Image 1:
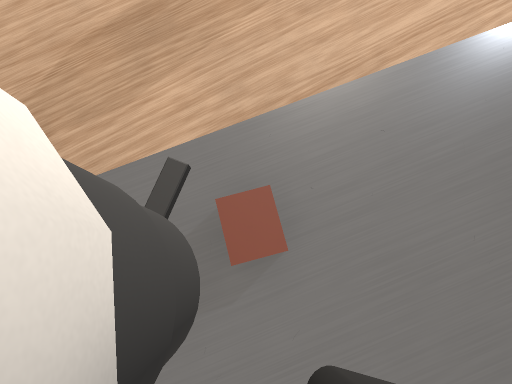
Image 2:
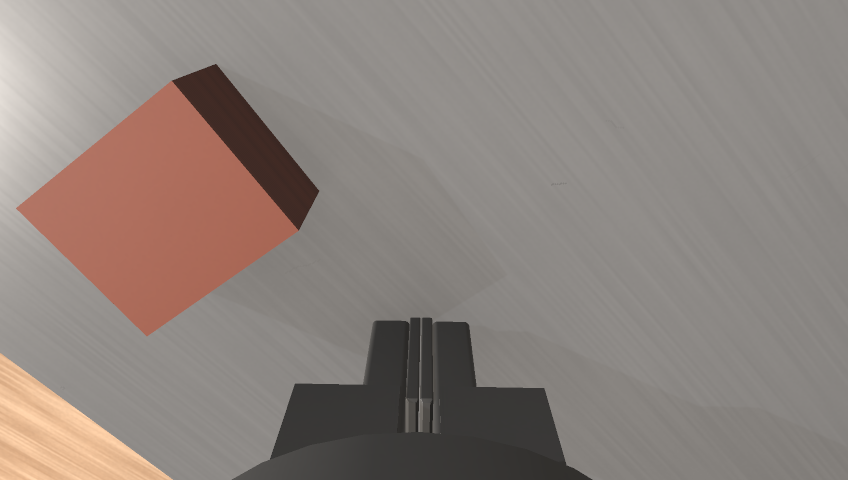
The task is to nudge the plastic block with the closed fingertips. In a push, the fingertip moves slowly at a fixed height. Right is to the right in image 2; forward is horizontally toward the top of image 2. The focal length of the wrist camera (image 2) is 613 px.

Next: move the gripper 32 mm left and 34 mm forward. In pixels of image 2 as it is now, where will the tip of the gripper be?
[249, 192]

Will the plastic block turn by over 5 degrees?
Yes
